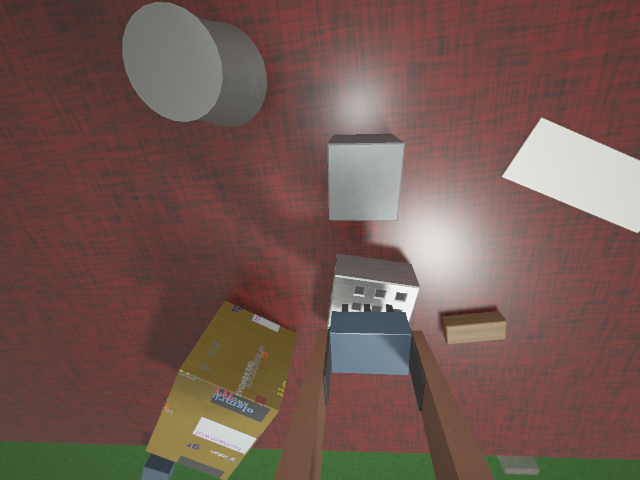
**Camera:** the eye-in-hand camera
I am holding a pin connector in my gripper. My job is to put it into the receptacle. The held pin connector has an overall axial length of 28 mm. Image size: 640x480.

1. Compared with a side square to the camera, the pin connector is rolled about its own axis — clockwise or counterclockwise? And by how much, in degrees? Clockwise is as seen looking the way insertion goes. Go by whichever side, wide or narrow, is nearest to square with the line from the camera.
4° clockwise
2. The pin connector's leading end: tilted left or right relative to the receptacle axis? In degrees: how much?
0°
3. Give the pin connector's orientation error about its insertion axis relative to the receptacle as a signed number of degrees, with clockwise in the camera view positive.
-10°
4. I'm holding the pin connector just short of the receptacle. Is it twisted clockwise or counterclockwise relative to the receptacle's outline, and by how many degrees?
Counterclockwise, 10 degrees.
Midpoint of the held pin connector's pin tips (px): [366, 315]
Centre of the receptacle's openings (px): [378, 302]
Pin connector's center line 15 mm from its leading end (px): [368, 334]
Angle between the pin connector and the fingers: 0°
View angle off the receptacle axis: 39°
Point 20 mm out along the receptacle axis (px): [381, 327]
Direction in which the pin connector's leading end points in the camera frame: [0.09, -0.39, 0.92]
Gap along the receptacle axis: 9.3 mm
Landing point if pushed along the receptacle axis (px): [366, 304]
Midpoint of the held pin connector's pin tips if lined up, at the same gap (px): [379, 313]
